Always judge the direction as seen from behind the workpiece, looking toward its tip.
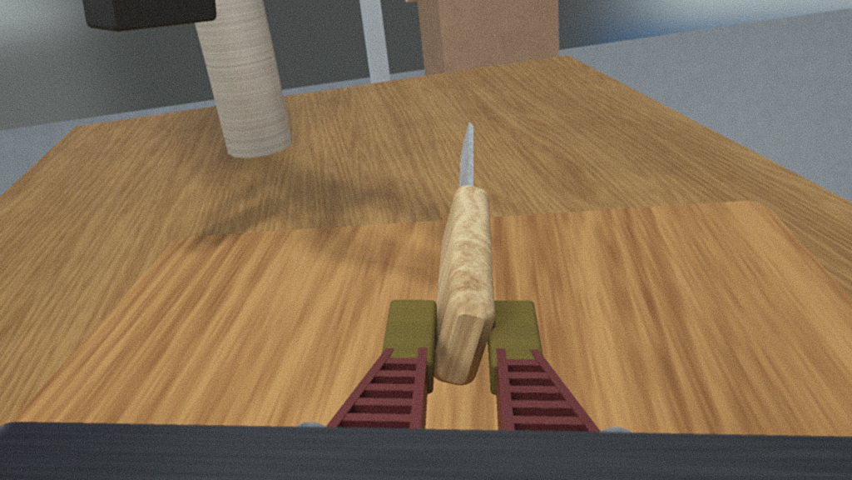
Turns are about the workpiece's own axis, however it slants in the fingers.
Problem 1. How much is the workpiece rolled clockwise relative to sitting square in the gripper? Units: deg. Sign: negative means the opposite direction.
14
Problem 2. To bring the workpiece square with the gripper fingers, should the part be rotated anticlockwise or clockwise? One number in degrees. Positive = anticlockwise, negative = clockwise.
14
